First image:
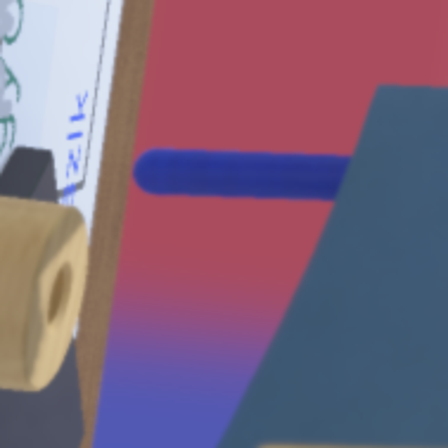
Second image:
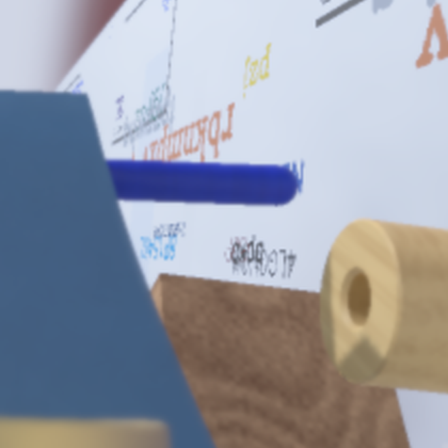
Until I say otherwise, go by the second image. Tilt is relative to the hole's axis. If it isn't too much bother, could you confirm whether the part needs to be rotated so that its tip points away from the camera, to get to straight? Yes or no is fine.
Yes
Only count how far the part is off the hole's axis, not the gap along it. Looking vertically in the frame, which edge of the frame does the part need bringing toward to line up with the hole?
The bottom edge
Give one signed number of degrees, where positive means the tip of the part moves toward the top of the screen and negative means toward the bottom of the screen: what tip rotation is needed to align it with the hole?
-5
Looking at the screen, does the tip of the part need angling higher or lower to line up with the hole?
Lower
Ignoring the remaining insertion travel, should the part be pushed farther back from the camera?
No.
